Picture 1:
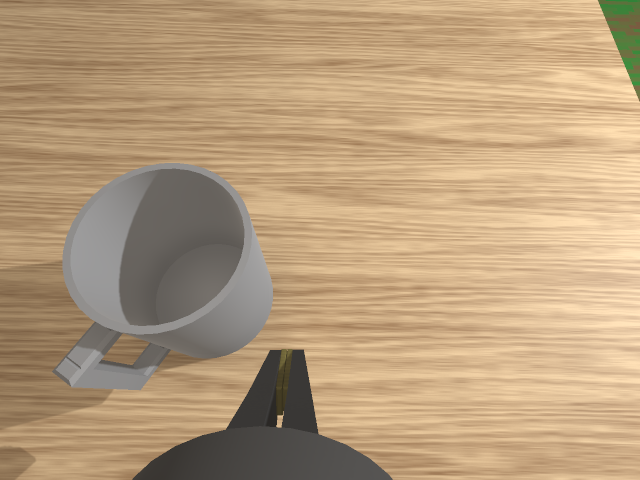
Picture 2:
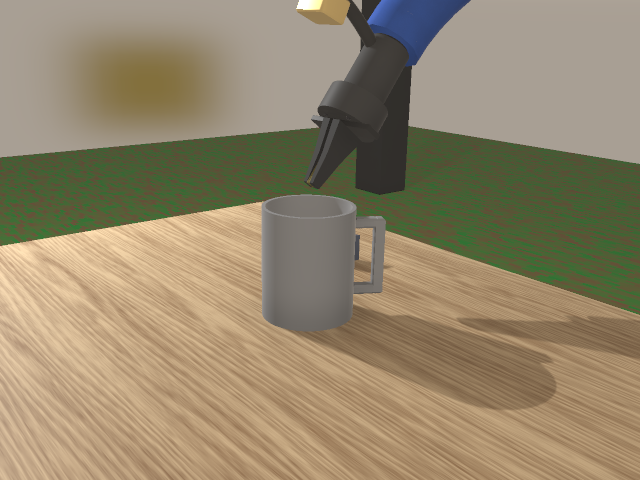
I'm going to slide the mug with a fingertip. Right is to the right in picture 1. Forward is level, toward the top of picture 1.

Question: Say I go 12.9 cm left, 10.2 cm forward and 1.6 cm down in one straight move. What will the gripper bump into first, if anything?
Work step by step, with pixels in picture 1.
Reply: Path of the gripper's tip: (287, 360) to (60, 168)
Height above the table: 10.4 cm to 8.7 cm
After 3.3 cm, a finger hits the mug at (217, 304).
Answer: The mug
